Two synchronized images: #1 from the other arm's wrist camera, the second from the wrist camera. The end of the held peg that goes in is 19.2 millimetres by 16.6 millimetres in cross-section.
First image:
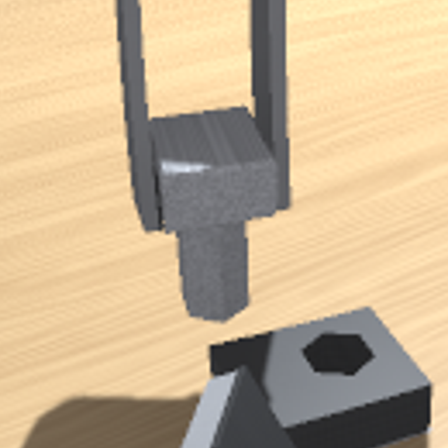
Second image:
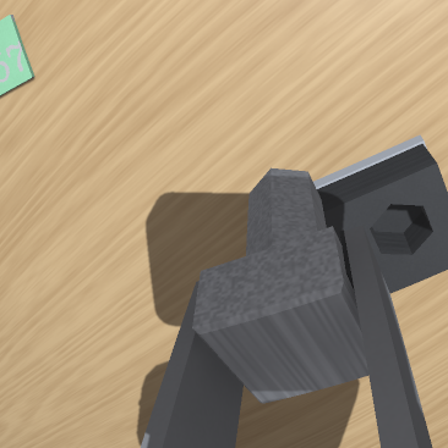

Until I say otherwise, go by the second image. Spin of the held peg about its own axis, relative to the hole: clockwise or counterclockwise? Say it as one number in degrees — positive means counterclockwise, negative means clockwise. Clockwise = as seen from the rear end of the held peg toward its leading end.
-3
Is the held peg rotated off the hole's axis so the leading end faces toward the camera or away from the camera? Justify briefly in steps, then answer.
If it were straight, the held peg would be seen about 26° from end-on
It's seen about 34° from end-on
Its rear end leans 34 - 26 = 8° away from the camera, so its leading end points toward the camera
Answer: toward
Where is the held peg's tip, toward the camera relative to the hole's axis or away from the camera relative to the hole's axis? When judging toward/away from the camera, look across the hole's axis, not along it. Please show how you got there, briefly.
The second image: leading end at [285, 194], hole at [402, 230]
The first image: leading end at [215, 302], hole at [337, 353]
Let g be the gap along the axis, d the offset away from the second image's camera, and s the offset to the right in the second image
s ≈ -29.6 mm
In the second image it looks -20.1 mm out along the axis: 0.55 g + 0.82 d + 0.16 s = -20.1
In the first image it looks 13.6 mm out along the axis: 0.78 g - 0.62 d + 0.12 s = 13.6
Solving: g = 4.6 mm, d = -21.8 mm
Answer: toward
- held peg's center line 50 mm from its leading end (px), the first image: [207, 147]
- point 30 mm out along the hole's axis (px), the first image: [336, 256]
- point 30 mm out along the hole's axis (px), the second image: [426, 292]
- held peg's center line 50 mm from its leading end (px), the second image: [295, 345]
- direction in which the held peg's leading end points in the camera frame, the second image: [-0.07, -0.45, 0.89]
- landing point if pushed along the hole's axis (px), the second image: [285, 186]
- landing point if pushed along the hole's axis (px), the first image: [216, 316]
